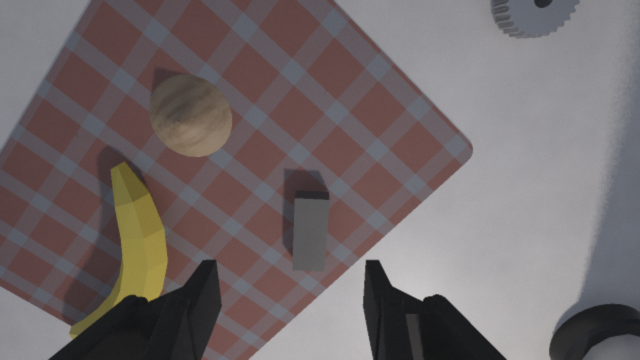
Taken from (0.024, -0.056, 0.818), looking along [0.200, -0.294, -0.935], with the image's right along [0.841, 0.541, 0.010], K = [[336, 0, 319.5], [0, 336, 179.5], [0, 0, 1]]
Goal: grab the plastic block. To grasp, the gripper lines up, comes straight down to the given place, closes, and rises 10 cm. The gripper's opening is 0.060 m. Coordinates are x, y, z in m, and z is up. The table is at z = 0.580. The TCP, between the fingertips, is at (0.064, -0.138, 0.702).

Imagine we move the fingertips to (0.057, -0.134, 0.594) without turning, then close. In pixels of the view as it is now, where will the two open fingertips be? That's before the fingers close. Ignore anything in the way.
(253, 177) and (338, 177)

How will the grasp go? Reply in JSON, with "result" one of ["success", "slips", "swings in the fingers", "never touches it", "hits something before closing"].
{"result": "never touches it"}

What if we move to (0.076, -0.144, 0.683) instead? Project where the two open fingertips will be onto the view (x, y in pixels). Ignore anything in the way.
(246, 278) and (371, 277)

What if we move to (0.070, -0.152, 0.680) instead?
(229, 280) and (350, 280)
